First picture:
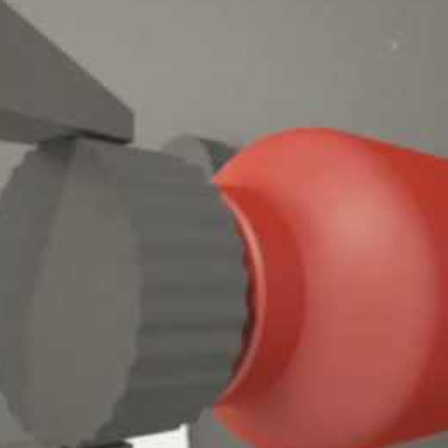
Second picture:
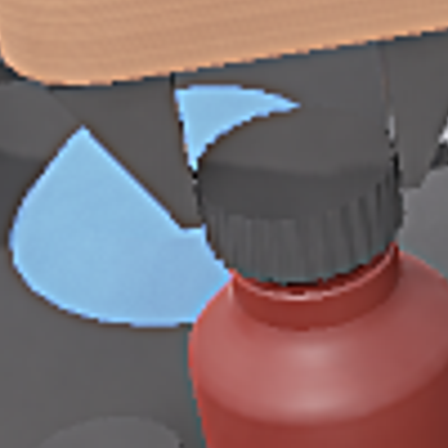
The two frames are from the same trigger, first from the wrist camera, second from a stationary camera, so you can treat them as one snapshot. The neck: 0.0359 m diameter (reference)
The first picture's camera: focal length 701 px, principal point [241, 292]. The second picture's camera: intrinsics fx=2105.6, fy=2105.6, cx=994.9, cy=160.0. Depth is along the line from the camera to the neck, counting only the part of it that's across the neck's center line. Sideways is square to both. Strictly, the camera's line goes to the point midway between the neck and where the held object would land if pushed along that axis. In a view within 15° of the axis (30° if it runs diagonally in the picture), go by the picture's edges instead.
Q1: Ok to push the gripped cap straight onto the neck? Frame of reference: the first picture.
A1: Yes. It's lined up and straight, so slide it straight on.
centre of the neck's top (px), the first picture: [179, 295]
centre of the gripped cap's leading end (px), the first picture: [150, 292]
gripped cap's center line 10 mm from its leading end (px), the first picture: [92, 292]
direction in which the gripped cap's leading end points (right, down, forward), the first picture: [0.72, 0.00, 0.70]
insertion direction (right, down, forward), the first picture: [0.72, 0.00, 0.70]
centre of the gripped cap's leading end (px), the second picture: [306, 222]
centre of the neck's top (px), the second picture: [312, 244]
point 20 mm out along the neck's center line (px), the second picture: [299, 171]
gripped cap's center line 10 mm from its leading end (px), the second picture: [299, 186]
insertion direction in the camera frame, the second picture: [-0.05, 0.81, 0.59]
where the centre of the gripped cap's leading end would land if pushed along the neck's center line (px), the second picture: [310, 243]
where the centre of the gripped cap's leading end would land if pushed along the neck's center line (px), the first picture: [180, 292]
